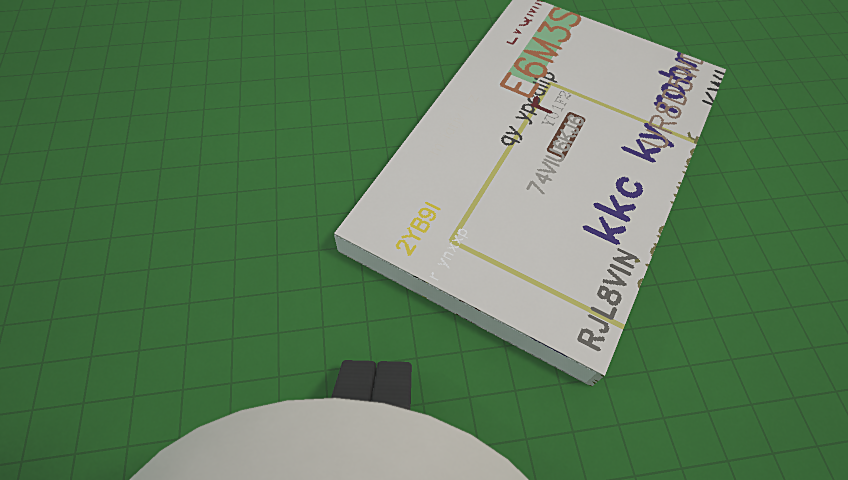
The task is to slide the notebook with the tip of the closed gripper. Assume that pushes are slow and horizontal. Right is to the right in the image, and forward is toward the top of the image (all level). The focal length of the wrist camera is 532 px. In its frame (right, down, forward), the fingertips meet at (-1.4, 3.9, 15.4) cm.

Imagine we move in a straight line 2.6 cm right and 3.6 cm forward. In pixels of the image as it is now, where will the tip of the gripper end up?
(461, 265)

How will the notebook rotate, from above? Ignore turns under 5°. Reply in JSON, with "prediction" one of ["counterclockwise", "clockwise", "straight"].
{"prediction": "straight"}
